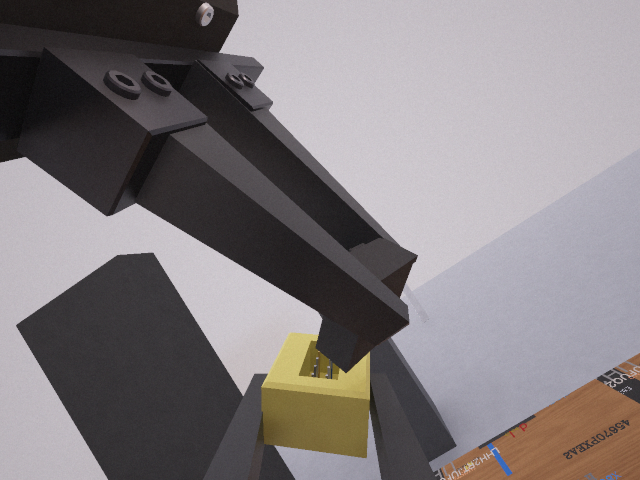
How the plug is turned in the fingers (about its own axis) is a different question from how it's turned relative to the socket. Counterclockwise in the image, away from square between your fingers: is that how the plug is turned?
No

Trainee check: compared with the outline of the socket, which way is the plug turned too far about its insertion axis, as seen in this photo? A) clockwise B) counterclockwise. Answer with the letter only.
A

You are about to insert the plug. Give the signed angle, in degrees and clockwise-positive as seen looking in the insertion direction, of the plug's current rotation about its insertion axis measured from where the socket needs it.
+31°

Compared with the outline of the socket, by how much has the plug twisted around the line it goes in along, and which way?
Clockwise, 31°.

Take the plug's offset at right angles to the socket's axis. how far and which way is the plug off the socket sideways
8.4 mm right

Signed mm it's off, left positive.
-8.4 mm

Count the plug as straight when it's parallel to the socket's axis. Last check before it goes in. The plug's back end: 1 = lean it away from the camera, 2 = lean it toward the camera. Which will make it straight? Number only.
1

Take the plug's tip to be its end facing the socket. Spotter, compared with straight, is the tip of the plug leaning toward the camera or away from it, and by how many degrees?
Away from the camera, 17°

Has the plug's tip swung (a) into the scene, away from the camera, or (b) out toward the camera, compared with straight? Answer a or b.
a

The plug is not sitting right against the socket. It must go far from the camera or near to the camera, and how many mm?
Far from the camera, by 5.5 mm.

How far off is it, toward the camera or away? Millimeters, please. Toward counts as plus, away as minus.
+5.5 mm

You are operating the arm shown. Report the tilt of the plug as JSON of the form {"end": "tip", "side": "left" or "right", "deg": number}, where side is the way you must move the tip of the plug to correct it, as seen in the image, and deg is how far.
{"end": "tip", "side": "right", "deg": 11}

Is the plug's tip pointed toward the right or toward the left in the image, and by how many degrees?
Toward the left, 11°

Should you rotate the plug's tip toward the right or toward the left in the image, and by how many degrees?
Toward the right, 11°
